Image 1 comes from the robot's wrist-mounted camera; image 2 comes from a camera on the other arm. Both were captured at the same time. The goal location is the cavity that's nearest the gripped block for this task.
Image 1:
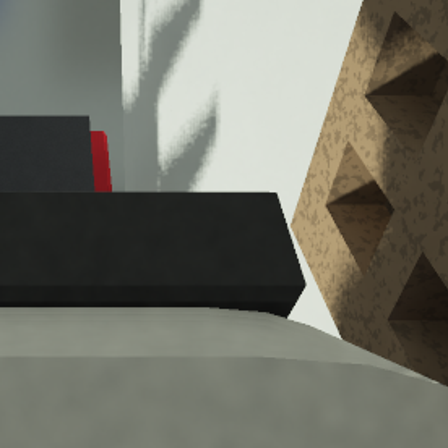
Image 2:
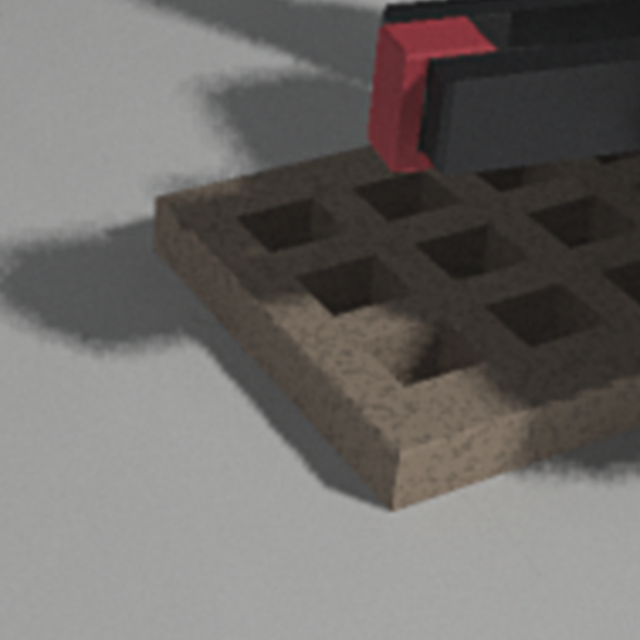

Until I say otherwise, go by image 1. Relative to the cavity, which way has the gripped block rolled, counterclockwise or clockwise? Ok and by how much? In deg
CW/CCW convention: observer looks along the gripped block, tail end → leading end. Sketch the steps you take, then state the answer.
Across its leading end, its midline runs from (104,155) to (110,213)
Matched to the cavity, that would run from (104,160) to (110,207)
So it's rolled about 11° clockwise
So: clockwise, 11°
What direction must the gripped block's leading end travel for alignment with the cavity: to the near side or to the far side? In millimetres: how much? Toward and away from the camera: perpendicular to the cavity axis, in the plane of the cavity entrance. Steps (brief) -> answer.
Image 1: leading end at (107,182), cavity at (356,206)
Image 2: leading end at (421,153), cavity at (424,351)
Let g be the gap along the axis, d the offset away from image 1's camera, and s the offset downward in image 1
s ≈ -4.3 mm
In image 1 it looks 40.7 mm out along the axis: 0.9 g + 0.44 d + 0.01 s = 40.7
In image 2 it looks 32.8 mm out along the axis: 0.81 g - 0.57 d - 0.12 s = 32.8
Solving: g = 43.1 mm, d = 4.5 mm
So: near side, 4.5 mm
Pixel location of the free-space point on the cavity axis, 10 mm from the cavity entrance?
(298,206)
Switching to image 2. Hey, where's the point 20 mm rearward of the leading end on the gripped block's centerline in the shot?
(436,41)
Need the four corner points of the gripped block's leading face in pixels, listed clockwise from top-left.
(371,143), (447,133), (472,163), (394,173)
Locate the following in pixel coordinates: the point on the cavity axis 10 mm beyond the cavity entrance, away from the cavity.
(430,307)
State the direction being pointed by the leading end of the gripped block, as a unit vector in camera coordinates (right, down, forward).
[-0.04, 0.76, 0.65]
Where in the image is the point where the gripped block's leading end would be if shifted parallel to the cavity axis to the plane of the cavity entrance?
(394,359)
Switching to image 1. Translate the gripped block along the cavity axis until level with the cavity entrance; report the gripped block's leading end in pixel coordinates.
(342,182)
